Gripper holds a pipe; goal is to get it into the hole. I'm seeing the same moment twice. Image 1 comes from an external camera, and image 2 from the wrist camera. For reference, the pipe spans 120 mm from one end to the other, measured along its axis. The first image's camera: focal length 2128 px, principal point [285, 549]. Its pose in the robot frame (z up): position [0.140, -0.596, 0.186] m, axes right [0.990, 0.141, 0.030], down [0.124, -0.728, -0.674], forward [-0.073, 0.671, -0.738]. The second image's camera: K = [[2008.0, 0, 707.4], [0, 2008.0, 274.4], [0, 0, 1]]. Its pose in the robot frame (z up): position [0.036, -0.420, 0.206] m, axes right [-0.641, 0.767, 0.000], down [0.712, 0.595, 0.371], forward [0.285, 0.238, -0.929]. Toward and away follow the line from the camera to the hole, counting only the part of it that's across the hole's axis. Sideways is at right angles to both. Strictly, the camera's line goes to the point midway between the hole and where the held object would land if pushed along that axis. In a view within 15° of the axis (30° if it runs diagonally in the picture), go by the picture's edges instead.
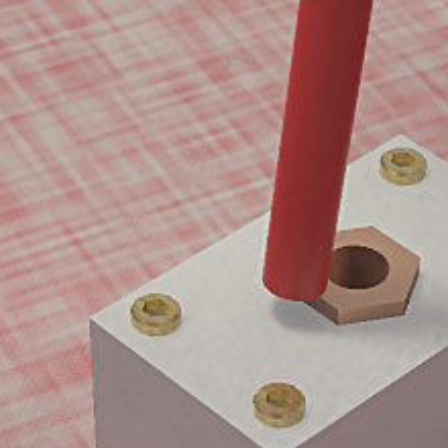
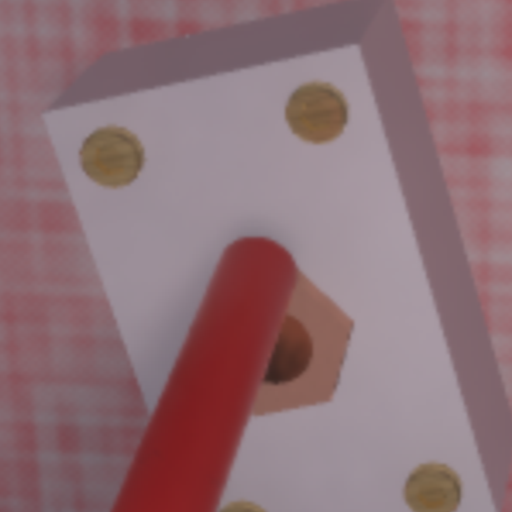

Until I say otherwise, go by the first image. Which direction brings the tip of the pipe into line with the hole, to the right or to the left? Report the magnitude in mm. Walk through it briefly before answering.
Tip at [294, 281], hole at [355, 267]
Gap along the axis ≈ 1.8 mm
Pushed straight in, it lands at [294, 292]
Its miss has a component of 60.1 px to the left
Scale that way ≈ 8.53 px/mm
Offset = 60.1 / 8.53 = 7.0 mm
=> right, 7.0 mm
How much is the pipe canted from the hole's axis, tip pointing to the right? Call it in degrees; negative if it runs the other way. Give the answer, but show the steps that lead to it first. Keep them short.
Tip at [294, 281]
30 mm back along its center line: [328, 53]
If it were straight, that would be at [304, 62]
The difference has a component of 23.8 px to the right
At about 9.45 px/mm, that's 23.8 / 9.45 = 2.5 mm
Its back end leans asin(2.5 / 30) = 5° that way, so its tip points to the left
=> -5
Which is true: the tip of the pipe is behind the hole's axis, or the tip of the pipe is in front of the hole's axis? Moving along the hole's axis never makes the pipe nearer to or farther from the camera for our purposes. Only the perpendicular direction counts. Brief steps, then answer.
The first image: tip at [294, 281], hole at [355, 267]
The second image: tip at [257, 271], hole at [272, 347]
Let g be the gap along the axis, d the offset away from the first image's camera, and s the offset to the right in the first image
s ≈ -7.1 mm
In the first image it looks -2.0 mm out along the axis: 0.77 g + 0.64 d + 0.01 s = -2.0
In the second image it looks -4.4 mm across the axis (right is positive): 0.99 d - 0.11 s = -4.4
Solving: g = 1.8 mm, d = -5.2 mm
=> in front
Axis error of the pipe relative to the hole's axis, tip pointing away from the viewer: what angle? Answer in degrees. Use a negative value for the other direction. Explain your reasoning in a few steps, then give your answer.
If it were straight, the pipe would be seen about 50° from end-on
It's seen about 54° from end-on
Its back end leans 54 - 50 = 4° away from the viewer, so its tip points toward the viewer
=> -4
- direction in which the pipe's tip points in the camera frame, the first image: [-0.12, 0.72, 0.68]
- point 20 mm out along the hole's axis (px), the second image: [227, 437]
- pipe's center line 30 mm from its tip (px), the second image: [192, 441]
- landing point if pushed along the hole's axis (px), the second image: [261, 264]
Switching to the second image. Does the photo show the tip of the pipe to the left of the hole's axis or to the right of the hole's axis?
left
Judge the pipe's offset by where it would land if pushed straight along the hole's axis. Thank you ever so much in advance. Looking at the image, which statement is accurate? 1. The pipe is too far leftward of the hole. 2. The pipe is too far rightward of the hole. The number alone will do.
1
